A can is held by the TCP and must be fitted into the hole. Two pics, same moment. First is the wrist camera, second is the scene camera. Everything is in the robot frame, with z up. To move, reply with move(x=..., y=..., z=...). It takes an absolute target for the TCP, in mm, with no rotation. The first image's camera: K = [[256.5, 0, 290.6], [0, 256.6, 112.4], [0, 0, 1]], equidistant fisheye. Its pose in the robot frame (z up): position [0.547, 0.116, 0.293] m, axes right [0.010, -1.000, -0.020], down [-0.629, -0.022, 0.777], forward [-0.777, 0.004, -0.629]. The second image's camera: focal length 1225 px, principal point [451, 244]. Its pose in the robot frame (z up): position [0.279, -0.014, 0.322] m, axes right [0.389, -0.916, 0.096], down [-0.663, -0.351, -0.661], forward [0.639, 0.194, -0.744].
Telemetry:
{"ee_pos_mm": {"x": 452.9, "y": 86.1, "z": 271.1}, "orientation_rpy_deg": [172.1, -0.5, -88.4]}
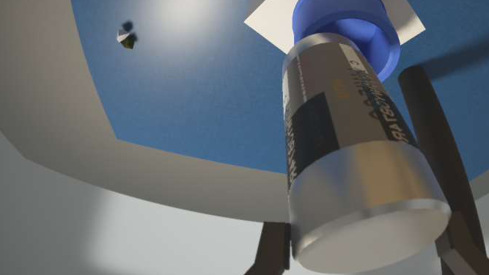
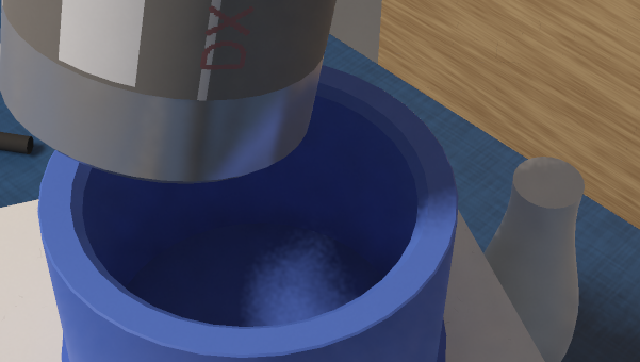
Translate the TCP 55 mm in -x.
move(x=397.9, y=86.1, z=271.1)

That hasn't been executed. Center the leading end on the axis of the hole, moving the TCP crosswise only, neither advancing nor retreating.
move(x=453.1, y=66.0, z=271.1)

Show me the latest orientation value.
[172.1, -0.5, -88.4]
